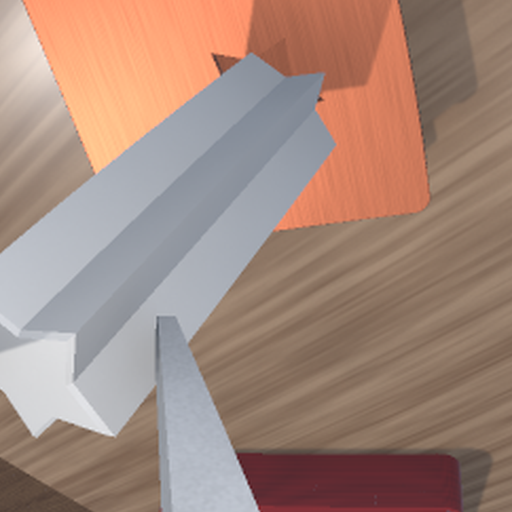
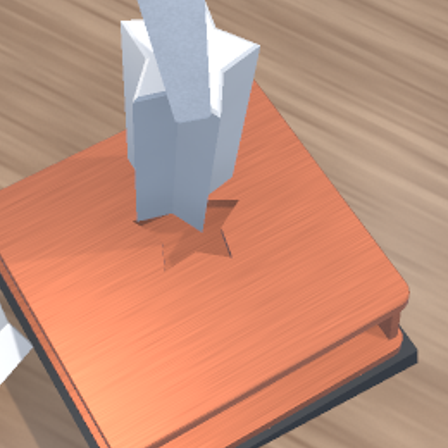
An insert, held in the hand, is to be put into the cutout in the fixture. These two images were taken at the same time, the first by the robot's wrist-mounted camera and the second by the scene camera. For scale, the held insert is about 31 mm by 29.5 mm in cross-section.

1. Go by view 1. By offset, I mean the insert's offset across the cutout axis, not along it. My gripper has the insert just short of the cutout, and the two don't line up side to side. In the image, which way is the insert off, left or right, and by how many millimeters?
Right, 6 mm
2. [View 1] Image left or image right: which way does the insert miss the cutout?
Image right
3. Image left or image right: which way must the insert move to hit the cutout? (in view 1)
Image left
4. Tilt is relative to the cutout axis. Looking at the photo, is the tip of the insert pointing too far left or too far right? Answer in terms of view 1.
It's pointing too far right.
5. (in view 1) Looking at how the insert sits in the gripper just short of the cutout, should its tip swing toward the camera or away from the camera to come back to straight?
Its tip should swing 3.4° away from the camera.
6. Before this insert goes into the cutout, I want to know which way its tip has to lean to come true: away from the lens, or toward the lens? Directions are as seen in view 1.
Away from the lens
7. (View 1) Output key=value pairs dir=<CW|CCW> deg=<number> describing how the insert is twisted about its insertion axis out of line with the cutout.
dir=CW deg=21.1
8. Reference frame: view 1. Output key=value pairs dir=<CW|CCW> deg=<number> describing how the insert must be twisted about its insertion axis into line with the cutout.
dir=CCW deg=21.1
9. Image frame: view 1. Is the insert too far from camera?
No
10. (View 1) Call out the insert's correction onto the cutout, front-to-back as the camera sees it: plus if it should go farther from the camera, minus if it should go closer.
+2 mm
